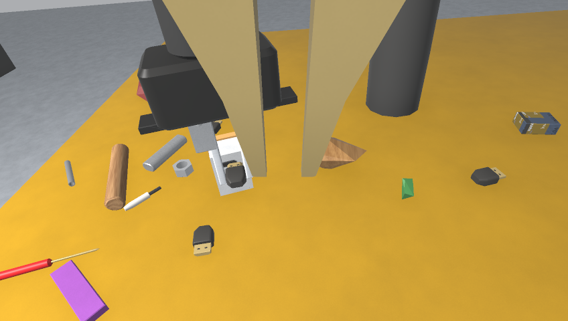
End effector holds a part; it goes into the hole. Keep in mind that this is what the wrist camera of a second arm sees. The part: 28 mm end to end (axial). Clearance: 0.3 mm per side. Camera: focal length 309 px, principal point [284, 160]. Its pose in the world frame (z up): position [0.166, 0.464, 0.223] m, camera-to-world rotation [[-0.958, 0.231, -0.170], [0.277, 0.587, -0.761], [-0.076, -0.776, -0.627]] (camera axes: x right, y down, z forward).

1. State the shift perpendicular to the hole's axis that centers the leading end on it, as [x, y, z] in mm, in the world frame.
[5.2, 0.0, -0.8]
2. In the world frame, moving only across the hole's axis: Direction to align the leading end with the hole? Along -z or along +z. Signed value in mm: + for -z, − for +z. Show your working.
Move right ≈ -5.2 mm, along [-1.00, 0.00, 0.01]
Move farther from the camera ≈ 0.8 mm, along [-0.01, 0.00, -1.00]
z: -5.2 × 0.01 + 0.8 × -1.0 = -0.9 mm
Final answer: 0.9
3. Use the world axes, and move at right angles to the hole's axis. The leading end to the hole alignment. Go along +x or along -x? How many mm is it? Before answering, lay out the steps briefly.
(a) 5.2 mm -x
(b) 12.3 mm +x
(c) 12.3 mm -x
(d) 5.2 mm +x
Move right ≈ -5.2 mm, along [-1.00, 0.00, 0.01]
Move farther from the camera ≈ 0.8 mm, along [-0.01, 0.00, -1.00]
x: -5.2 × -1.0 + 0.8 × -0.01 = 5.2 mm
Final answer: d
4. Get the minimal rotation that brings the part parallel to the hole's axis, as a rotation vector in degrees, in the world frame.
[0, 0, 6]
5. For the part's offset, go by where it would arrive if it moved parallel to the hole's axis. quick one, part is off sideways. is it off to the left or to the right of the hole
to the right
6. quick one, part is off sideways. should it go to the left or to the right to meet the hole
to the left
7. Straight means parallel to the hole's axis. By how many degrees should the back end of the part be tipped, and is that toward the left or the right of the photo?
6°, toward the right.
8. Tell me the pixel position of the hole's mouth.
[228, 163]
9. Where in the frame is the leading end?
[234, 164]
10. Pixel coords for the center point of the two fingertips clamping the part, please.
[236, 176]
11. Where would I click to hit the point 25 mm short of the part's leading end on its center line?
[236, 182]
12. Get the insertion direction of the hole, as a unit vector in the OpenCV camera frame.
[-0.28, -0.59, 0.76]
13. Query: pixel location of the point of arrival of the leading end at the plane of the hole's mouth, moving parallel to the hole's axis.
[234, 161]
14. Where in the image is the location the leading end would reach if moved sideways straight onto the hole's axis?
[229, 166]
